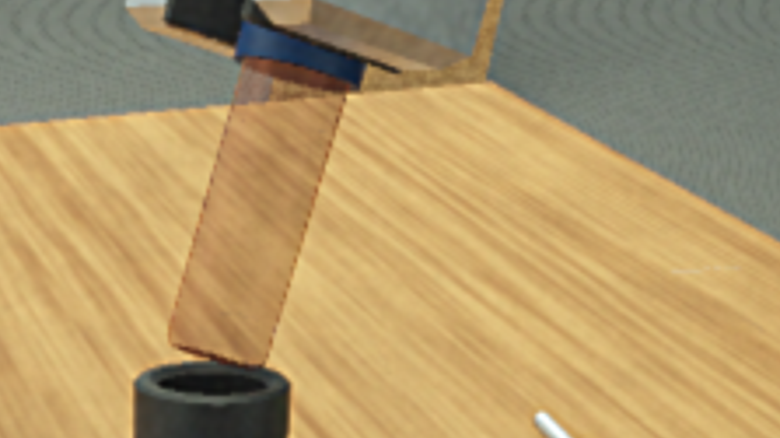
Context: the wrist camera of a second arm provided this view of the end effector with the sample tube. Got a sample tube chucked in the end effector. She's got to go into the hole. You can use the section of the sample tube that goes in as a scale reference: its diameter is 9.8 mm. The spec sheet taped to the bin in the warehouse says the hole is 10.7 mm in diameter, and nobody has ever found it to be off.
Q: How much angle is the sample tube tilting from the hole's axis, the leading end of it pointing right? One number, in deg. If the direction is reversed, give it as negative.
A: -15
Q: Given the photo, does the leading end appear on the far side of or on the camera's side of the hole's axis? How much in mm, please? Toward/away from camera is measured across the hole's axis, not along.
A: camera's side, 0.1 mm
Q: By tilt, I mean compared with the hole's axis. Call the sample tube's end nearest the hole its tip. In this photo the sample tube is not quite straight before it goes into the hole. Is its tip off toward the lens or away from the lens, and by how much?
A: Toward the lens, 9°
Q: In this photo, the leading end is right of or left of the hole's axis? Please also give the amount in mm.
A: right, 0.1 mm
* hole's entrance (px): [212, 378]
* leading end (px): [213, 357]
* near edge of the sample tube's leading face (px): [215, 361]
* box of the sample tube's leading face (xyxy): [168, 344, 258, 370]
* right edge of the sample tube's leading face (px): [258, 369]
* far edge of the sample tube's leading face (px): [212, 353]
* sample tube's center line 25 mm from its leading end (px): [291, 90]
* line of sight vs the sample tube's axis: 86 degrees
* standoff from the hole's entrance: 2.1 mm
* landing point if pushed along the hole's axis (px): [213, 378]
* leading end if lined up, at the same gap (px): [212, 356]
